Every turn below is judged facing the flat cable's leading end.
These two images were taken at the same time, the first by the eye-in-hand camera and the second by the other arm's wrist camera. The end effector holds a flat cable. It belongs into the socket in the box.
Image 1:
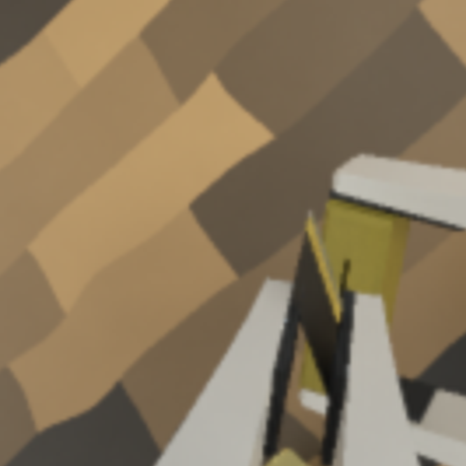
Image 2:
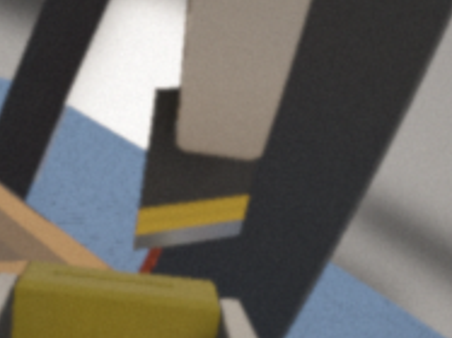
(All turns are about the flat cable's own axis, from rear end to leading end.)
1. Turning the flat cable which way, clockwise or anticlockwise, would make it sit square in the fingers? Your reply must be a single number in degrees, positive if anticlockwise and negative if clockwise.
+25
